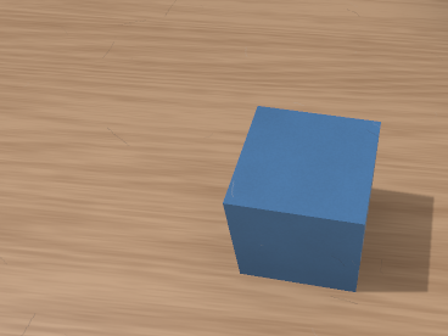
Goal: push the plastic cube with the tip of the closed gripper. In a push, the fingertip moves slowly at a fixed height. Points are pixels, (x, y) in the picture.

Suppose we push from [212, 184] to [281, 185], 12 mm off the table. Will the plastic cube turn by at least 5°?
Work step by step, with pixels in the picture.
In the picture, it goes mostly right.
The center of mass is at [307, 200]. Projected to the push's height, it's at [308, 216].
The push's line passes above the center of mass.
Pushing right, above the center of mass, turns it clockwise.
Answer: Yes.
